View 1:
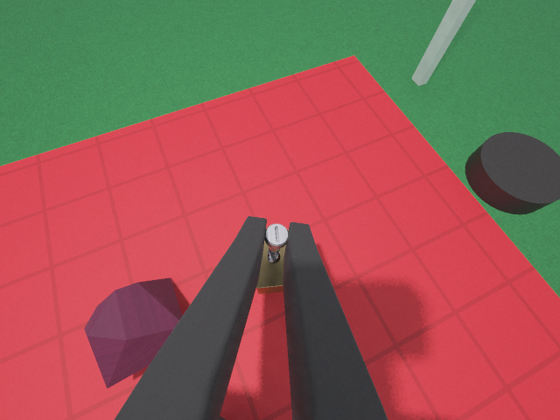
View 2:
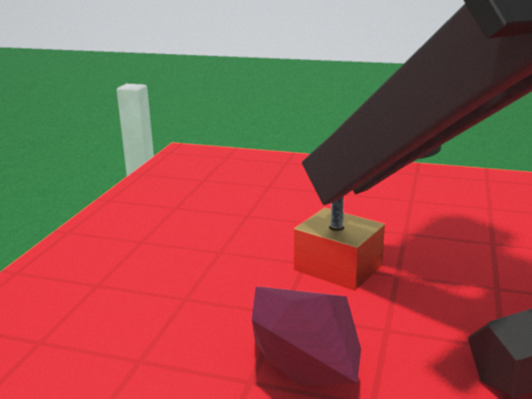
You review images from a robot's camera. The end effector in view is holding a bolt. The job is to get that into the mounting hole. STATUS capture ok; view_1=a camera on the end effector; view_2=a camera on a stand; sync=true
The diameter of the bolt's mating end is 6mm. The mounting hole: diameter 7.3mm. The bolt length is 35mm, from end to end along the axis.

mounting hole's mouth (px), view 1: [274, 256]
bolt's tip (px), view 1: [272, 257]
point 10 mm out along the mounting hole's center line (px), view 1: [274, 252]
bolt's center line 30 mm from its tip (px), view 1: [276, 237]
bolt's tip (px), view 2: [336, 225]
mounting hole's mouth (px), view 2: [336, 227]
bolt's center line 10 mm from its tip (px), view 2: [337, 205]
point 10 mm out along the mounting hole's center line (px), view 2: [337, 207]
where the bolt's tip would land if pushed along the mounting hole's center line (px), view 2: [336, 228]
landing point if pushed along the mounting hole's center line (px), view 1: [272, 258]
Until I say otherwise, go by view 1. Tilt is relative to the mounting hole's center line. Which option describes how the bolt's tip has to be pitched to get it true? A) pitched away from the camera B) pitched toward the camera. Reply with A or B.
A
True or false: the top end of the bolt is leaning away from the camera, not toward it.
True
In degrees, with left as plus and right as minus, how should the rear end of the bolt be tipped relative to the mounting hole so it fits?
+4°
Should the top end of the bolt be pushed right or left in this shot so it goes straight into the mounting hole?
Left.
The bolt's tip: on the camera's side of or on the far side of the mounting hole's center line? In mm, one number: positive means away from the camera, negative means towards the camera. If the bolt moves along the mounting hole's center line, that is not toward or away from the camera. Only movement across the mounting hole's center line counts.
-0.7
